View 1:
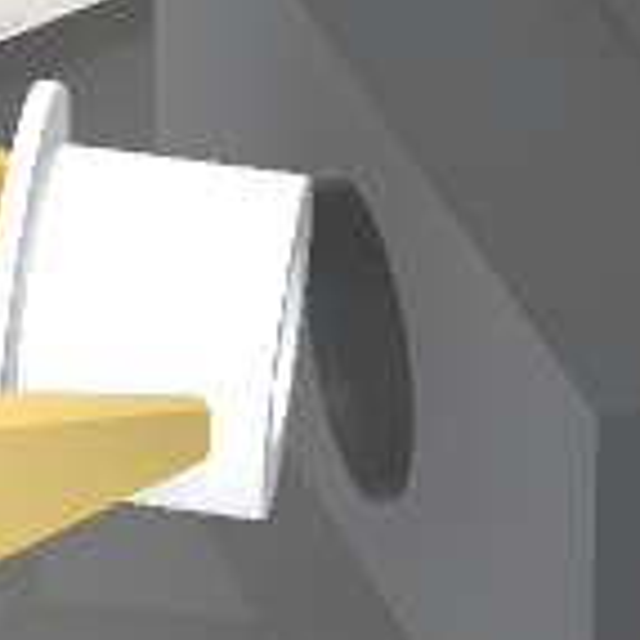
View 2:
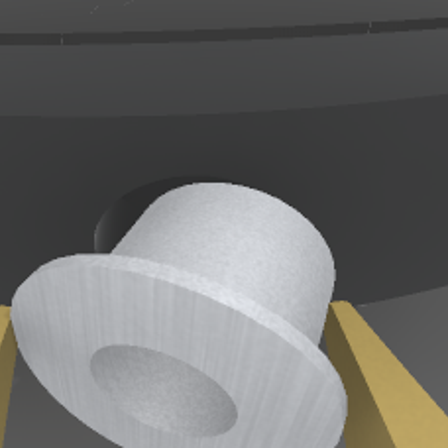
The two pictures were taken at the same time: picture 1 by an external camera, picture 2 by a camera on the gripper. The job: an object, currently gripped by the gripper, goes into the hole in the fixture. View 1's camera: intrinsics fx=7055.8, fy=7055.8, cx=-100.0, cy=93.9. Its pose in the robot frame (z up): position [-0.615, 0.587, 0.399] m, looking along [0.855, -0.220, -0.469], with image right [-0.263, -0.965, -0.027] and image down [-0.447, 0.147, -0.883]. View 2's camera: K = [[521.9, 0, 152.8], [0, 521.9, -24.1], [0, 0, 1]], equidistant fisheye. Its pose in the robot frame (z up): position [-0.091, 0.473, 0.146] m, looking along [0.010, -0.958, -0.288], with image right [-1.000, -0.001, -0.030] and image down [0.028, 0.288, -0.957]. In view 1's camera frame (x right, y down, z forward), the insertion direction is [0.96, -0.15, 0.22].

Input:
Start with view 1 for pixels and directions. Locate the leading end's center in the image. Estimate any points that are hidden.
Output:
(286, 348)

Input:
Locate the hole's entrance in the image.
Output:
(357, 340)

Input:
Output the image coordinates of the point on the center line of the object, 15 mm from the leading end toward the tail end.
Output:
(119, 325)

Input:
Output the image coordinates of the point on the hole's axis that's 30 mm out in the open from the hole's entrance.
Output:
(36, 393)

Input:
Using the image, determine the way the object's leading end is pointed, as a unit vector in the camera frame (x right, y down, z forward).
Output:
[0.98, 0.13, -0.12]

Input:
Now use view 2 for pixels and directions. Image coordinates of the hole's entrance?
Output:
(188, 246)

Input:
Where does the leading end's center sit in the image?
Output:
(231, 267)

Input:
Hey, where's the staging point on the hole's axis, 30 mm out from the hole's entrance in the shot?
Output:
(200, 408)

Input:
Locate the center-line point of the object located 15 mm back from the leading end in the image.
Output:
(193, 339)

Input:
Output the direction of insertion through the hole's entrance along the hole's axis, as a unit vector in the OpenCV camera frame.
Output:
[0.00, -0.29, 0.96]

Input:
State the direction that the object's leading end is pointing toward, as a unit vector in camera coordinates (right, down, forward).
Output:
[0.43, -0.19, 0.88]

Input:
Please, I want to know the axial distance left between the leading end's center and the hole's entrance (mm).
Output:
8.5 mm

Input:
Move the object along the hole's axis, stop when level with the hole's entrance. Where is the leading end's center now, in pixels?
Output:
(225, 228)

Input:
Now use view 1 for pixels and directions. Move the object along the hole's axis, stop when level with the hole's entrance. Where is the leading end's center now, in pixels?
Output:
(378, 333)

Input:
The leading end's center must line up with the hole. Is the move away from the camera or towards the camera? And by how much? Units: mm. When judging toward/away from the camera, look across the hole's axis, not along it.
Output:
Away, 6.9 mm

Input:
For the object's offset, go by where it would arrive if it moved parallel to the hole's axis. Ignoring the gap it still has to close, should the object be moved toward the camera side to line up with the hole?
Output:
No

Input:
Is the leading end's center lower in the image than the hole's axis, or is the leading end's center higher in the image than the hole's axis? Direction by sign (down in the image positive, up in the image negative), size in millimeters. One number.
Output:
-0.4

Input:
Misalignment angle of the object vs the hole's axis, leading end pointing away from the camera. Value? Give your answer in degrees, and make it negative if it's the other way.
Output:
-19

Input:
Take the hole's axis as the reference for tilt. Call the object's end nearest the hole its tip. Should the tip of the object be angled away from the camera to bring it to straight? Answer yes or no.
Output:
yes

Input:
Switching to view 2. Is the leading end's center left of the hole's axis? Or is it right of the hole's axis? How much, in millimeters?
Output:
Right, 6.1 mm

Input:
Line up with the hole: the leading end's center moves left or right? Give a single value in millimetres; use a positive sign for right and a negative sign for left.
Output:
-6.1

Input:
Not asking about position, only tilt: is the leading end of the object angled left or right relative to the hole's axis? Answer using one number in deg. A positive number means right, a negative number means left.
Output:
24

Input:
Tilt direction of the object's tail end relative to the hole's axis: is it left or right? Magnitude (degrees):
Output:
Left, 24°

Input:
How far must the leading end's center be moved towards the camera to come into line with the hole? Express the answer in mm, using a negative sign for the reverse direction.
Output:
-3.3
